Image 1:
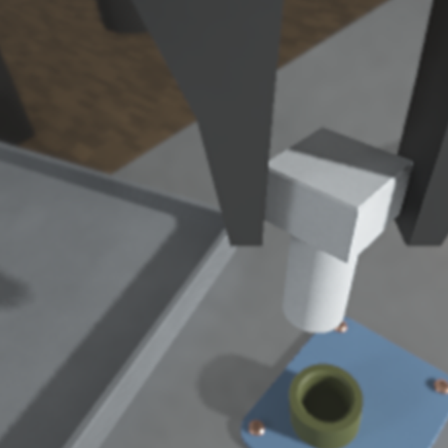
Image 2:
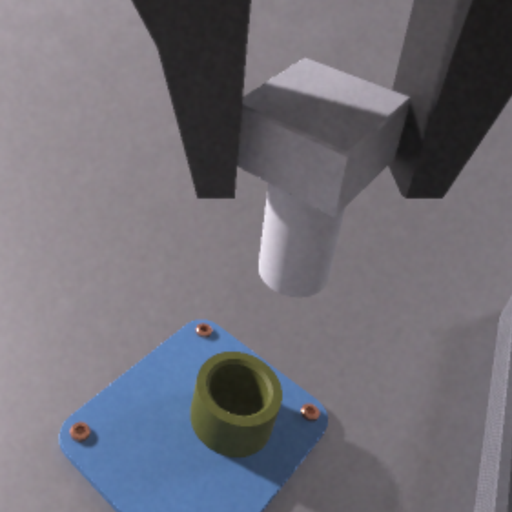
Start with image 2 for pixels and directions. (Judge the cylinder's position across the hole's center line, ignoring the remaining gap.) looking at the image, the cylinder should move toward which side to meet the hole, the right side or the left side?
the left side
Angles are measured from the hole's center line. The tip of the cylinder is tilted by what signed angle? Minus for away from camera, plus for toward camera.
-7°
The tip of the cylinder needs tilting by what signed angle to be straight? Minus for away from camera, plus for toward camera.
+7°
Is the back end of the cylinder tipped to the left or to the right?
left
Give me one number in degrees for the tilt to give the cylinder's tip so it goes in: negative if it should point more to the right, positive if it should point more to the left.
+5°
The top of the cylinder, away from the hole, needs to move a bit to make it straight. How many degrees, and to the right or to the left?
5° to the right
